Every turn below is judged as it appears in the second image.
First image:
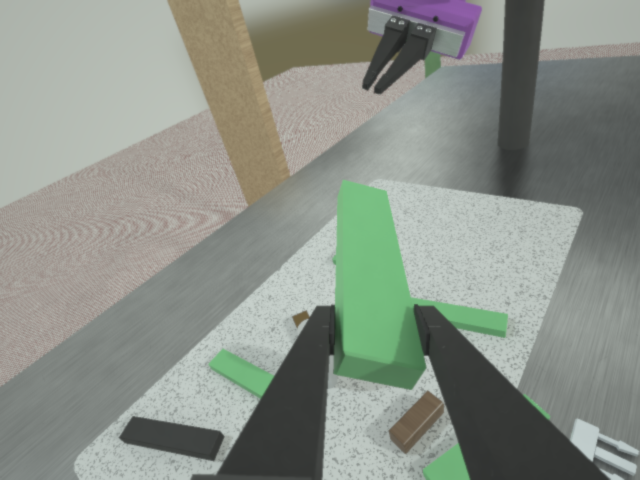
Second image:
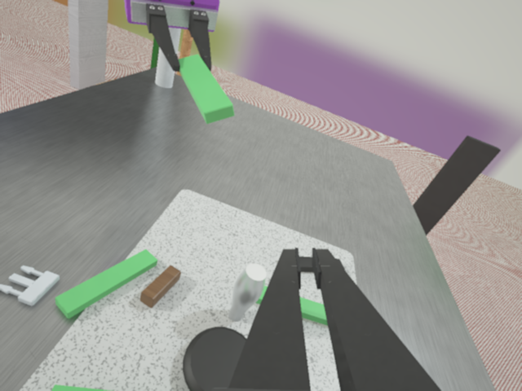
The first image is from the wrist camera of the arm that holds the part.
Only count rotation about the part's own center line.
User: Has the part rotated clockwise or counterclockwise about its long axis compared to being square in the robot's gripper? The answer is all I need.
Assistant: counterclockwise
